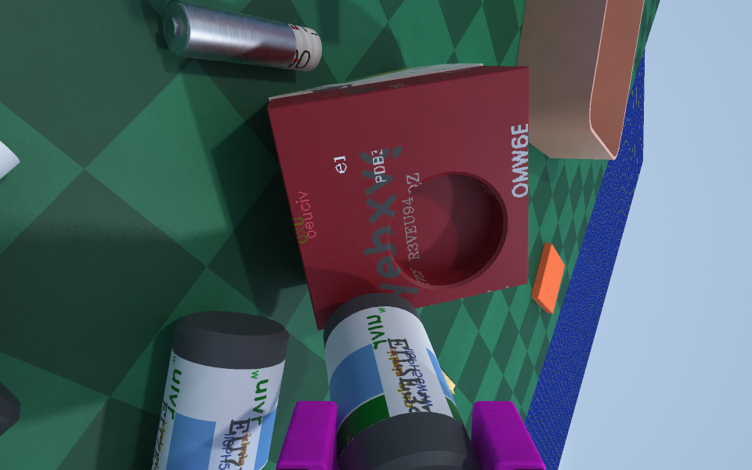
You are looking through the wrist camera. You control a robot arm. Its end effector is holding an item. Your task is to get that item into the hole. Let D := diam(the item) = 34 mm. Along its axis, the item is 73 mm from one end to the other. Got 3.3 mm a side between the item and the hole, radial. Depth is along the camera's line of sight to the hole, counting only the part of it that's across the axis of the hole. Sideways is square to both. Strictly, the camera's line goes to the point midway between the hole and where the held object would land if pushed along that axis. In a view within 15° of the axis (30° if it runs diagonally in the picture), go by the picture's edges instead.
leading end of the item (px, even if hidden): (371, 328)
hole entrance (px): (448, 233)
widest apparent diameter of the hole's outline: 121 px
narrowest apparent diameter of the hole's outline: 105 px
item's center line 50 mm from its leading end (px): (406, 461)
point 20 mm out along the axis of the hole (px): (471, 257)
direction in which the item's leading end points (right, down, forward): [-0.19, -0.51, 0.84]
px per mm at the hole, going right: 3.0
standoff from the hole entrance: 4.0 mm
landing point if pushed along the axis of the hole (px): (369, 322)

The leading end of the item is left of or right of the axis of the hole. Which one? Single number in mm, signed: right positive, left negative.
-39.0

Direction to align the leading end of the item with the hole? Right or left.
right

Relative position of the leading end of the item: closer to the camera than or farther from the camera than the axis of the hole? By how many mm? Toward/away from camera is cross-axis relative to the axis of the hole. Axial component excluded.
farther, 16.0 mm

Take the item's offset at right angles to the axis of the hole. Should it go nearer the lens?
Yes

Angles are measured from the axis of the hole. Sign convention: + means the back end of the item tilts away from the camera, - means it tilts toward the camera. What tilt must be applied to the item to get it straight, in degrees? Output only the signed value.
-8

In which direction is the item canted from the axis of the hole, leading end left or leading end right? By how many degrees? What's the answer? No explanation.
right, 4°
